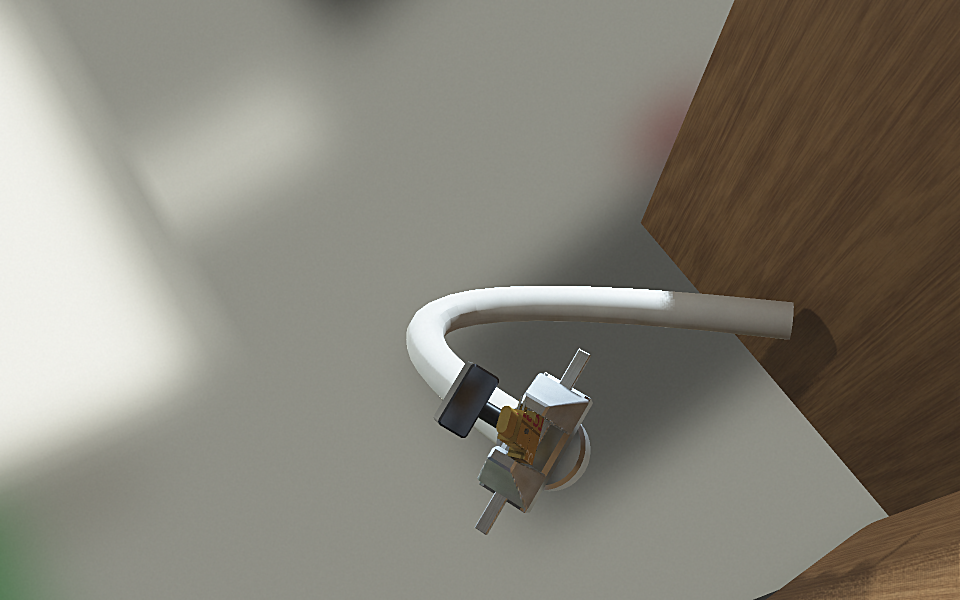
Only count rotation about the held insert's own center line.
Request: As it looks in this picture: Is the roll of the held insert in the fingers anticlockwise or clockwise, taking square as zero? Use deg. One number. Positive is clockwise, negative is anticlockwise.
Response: -18
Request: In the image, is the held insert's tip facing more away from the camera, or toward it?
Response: Toward
